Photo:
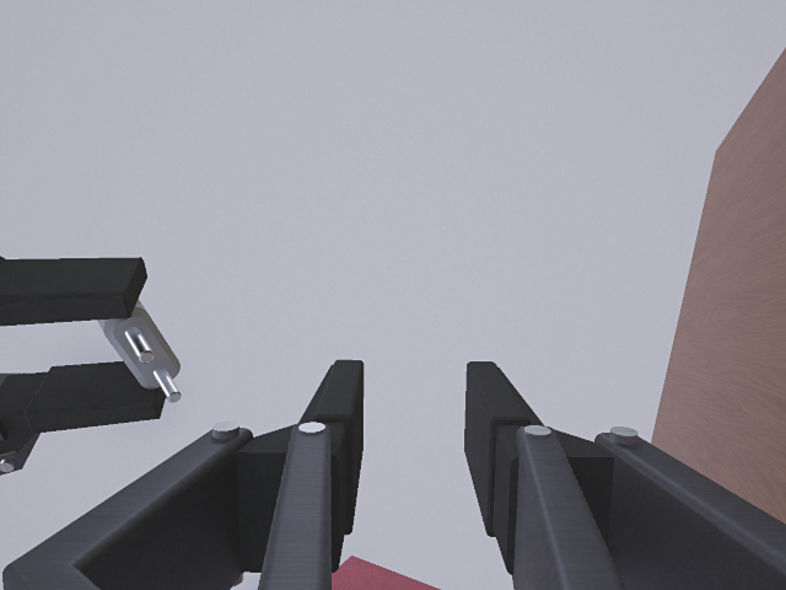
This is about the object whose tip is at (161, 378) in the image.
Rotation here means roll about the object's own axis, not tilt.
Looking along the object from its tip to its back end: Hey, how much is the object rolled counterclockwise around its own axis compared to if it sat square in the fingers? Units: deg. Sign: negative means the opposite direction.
15
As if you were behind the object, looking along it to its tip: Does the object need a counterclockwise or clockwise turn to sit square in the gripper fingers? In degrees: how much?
Counterclockwise, 15°
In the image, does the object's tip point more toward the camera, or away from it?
Toward
